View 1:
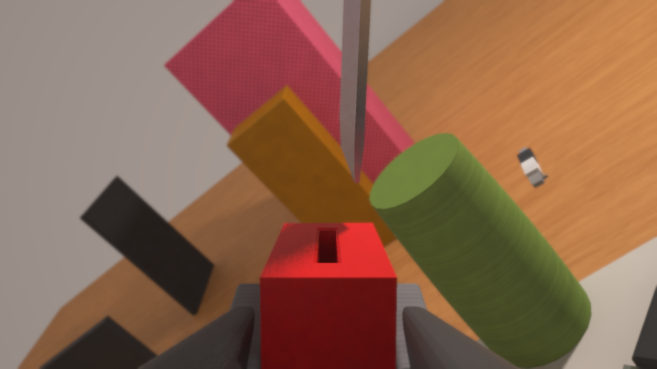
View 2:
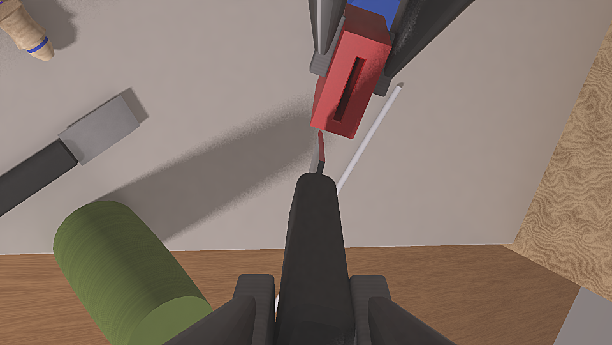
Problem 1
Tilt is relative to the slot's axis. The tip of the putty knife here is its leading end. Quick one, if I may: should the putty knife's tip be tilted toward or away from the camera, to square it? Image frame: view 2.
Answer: Toward
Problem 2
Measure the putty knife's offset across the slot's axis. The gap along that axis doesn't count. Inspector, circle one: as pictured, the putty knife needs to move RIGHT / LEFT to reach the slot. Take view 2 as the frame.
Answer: Right
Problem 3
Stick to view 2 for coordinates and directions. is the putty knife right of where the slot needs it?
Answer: no
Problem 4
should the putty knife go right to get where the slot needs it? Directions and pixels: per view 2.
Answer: yes
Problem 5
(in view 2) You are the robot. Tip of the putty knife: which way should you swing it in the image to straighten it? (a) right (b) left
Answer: a
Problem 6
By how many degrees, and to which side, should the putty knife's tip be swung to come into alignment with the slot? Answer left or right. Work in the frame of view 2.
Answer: 3 degrees, right
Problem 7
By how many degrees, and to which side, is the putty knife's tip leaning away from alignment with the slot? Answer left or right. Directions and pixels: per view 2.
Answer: 3 degrees, left
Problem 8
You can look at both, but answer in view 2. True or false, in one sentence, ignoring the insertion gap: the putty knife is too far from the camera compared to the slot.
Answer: True, it is too far from the camera.
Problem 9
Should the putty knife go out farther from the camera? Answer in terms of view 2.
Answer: No
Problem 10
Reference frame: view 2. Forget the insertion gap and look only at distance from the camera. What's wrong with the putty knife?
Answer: Too far from the camera.
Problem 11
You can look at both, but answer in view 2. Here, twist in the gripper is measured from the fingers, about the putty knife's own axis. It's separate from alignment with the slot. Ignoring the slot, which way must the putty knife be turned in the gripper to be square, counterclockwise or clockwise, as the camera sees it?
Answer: It must be turned counterclockwise in the gripper.
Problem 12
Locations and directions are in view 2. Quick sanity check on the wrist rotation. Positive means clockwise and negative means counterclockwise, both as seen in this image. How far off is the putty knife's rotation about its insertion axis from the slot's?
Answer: -5°
